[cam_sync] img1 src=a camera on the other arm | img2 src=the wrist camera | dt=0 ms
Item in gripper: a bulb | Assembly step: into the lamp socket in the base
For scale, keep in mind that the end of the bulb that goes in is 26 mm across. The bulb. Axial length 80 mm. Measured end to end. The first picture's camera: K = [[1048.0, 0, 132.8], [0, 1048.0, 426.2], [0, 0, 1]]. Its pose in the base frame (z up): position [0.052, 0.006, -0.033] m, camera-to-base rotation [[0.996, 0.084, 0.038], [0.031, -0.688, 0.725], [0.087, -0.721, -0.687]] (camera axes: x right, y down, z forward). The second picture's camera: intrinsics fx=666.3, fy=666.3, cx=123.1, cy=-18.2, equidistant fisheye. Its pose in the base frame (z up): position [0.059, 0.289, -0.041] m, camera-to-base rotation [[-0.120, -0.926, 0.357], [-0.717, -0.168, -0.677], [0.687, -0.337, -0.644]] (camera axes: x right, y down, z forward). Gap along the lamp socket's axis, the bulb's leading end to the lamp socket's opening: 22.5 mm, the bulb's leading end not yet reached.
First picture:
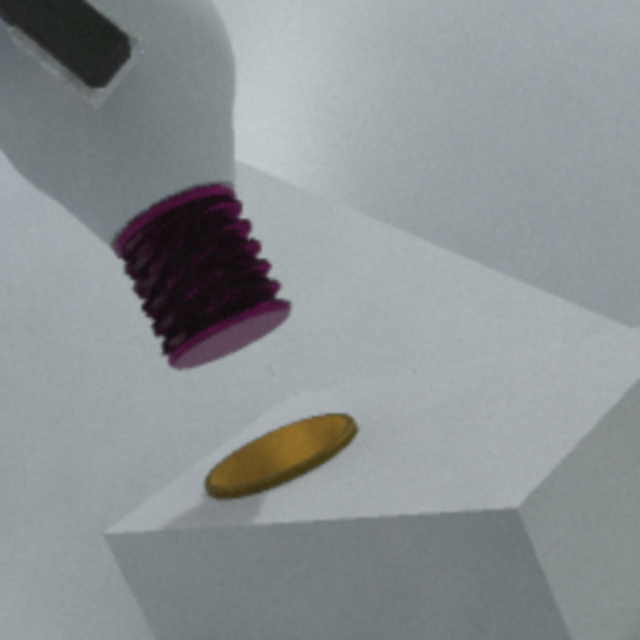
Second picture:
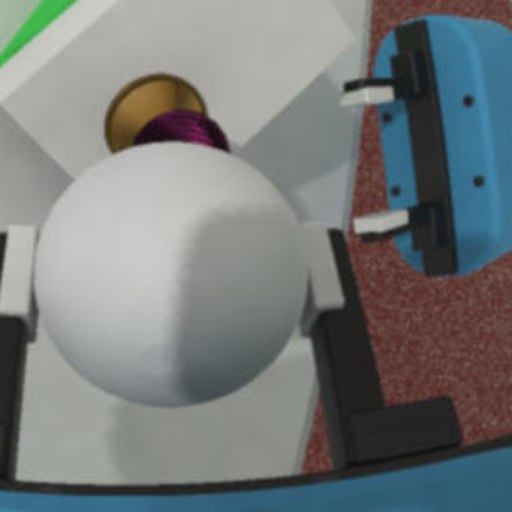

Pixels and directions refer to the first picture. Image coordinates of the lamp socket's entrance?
(277, 450)
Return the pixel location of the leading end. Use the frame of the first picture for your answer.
(231, 341)
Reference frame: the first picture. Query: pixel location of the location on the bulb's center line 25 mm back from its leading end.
(175, 223)
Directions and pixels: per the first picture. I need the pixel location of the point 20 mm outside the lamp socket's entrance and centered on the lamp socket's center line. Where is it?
(233, 355)
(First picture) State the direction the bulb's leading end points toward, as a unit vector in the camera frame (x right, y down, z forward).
[0.41, 0.90, -0.16]
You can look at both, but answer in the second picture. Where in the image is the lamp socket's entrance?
(157, 126)
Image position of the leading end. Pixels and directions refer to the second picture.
(181, 154)
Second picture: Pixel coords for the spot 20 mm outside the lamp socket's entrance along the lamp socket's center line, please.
(179, 153)
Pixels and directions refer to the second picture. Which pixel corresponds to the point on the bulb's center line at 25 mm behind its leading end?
(177, 198)
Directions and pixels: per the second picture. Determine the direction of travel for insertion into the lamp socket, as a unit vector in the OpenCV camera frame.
[-0.23, -0.15, 0.96]
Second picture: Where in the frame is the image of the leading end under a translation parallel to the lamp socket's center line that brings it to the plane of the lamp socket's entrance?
(156, 123)
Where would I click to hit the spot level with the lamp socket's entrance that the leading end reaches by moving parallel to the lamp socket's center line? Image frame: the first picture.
(281, 447)
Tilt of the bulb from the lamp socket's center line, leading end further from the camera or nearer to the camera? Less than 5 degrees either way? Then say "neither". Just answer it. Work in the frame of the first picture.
Nearer
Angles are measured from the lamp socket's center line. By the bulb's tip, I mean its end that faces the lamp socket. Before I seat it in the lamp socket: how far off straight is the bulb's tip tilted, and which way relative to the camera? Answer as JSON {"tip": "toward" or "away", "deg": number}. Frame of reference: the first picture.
{"tip": "toward", "deg": 20}
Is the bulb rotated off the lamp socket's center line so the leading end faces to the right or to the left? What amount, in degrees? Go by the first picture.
0 degrees
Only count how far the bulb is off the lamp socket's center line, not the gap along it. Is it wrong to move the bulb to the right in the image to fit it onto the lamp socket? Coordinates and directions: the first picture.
Yes
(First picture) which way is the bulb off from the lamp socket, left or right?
right
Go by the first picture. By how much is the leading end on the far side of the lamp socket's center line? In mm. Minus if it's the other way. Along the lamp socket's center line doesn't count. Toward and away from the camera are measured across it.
0.3
